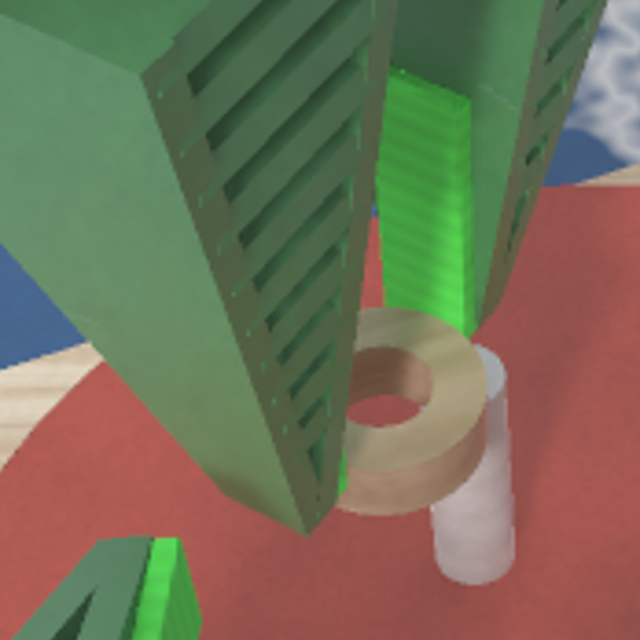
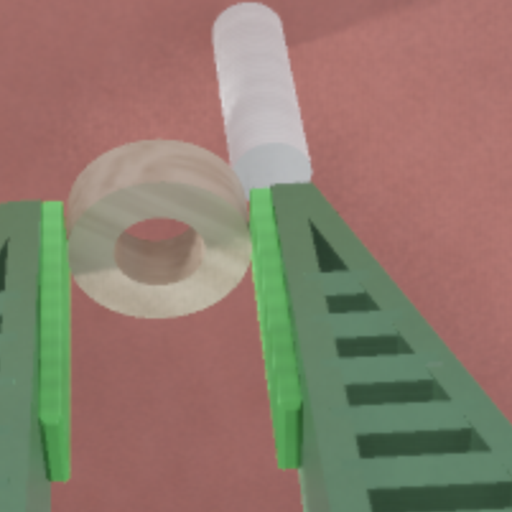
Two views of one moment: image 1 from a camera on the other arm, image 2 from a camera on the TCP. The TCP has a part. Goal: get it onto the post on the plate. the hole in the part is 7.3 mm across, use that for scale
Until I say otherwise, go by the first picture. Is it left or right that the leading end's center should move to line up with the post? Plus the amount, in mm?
right, 6.0 mm
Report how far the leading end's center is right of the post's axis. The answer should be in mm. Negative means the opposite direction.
-6.0
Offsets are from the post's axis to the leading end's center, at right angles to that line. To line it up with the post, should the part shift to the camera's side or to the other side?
the other side
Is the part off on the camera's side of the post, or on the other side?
the camera's side
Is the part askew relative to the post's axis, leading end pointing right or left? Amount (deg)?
left, 1.7°
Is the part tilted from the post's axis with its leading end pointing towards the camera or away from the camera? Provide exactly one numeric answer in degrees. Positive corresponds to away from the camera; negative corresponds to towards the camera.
1.9
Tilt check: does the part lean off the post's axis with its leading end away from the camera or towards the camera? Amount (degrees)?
away, 1.9°
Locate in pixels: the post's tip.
(461,376)
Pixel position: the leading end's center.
(385,434)
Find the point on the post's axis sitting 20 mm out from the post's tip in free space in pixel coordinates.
(445,183)
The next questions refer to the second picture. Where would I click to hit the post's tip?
(271,174)
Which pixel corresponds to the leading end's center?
(156,207)
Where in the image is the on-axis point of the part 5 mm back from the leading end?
(158,247)
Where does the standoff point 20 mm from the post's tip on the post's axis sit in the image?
(300,336)
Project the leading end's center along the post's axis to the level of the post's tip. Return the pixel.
(154,182)
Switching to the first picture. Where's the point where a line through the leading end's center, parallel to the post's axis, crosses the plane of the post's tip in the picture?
(388,464)
